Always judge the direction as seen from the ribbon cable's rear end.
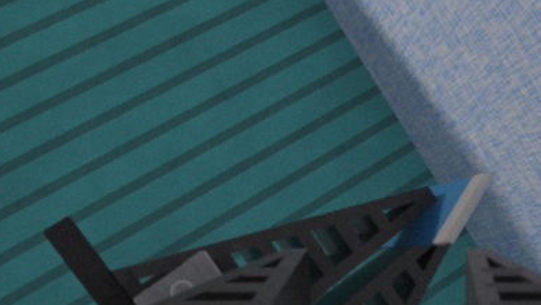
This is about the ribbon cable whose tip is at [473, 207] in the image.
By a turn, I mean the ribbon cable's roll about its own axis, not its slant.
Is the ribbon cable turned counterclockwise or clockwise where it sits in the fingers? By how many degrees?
20 degrees clockwise
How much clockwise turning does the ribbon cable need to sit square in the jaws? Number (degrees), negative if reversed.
-20
